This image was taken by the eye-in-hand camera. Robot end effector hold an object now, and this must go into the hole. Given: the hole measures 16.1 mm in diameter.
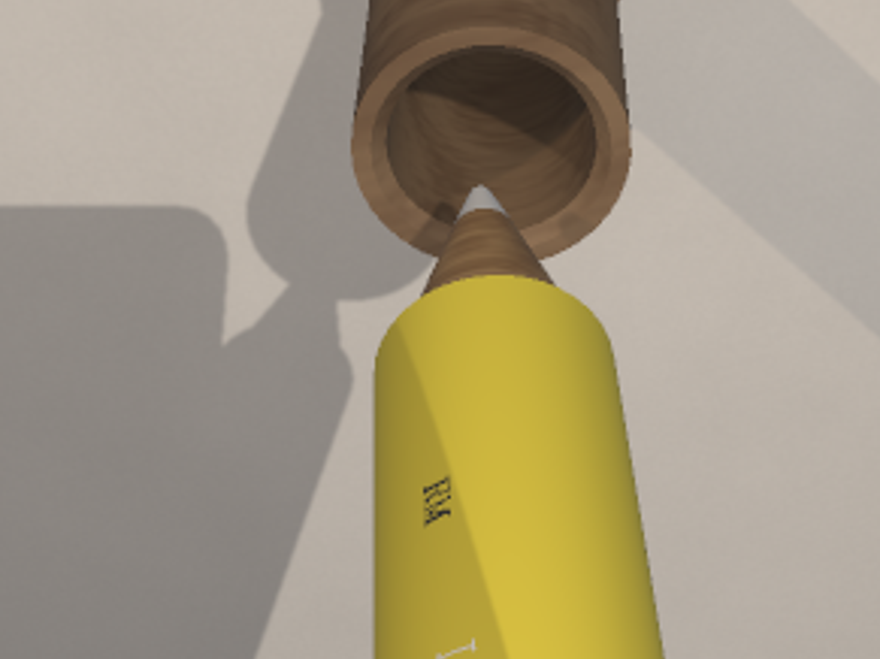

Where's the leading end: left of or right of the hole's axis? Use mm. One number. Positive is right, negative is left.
-0.8
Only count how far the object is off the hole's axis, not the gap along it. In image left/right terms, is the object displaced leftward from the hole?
Yes
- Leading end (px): [480, 195]
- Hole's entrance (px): [491, 152]
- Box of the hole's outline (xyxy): [385, 58, 596, 240]
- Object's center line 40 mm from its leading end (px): [511, 574]
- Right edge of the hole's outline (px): [597, 154]
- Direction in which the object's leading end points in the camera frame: [-0.08, -0.57, 0.81]
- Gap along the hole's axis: 5.8 mm
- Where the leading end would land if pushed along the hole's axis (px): [481, 154]
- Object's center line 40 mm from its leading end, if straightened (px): [471, 573]
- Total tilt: 3°
